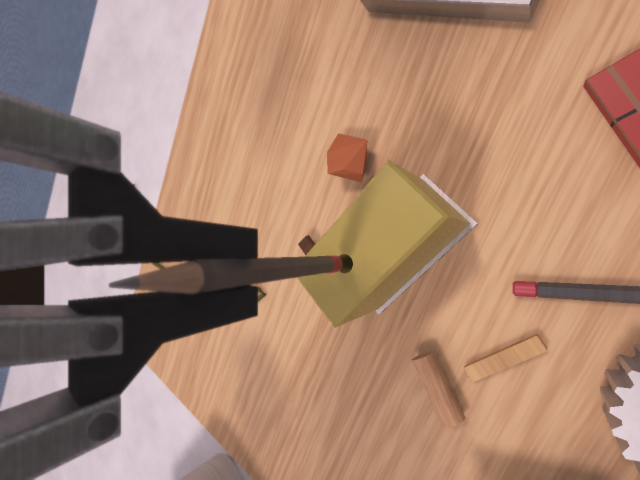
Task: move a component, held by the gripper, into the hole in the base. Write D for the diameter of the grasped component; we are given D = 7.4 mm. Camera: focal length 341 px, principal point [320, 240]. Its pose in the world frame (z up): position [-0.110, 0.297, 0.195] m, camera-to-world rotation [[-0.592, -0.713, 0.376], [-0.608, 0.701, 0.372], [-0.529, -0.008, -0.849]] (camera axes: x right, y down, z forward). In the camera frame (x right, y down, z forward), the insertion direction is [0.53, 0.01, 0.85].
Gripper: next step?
Tilt the component's rear end 10° away from the camera, pivoting on its leading end. Then slide it straight in.

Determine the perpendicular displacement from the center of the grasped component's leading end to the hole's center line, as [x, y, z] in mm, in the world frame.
[-0.3, 0.2, 0.0]

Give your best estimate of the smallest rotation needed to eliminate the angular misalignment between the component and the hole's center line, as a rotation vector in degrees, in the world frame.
[-8, 6, 0]

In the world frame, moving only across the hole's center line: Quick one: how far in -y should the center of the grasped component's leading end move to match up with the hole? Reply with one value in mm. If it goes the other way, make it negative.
0

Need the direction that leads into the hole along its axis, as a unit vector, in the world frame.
[0.00, 0.00, -1.00]

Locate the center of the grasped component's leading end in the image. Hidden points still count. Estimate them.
[335, 263]

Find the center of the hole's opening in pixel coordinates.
[344, 263]

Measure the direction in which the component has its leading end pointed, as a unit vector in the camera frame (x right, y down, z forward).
[0.37, 0.03, 0.93]

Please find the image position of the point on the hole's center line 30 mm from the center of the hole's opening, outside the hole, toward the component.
[306, 267]

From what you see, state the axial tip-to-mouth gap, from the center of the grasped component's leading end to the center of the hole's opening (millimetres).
8 mm

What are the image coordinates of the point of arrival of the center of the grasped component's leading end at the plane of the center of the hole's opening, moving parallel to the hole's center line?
[344, 262]

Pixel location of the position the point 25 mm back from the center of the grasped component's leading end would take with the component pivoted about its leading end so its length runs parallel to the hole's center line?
[301, 267]

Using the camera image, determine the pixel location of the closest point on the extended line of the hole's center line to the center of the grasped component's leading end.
[335, 264]
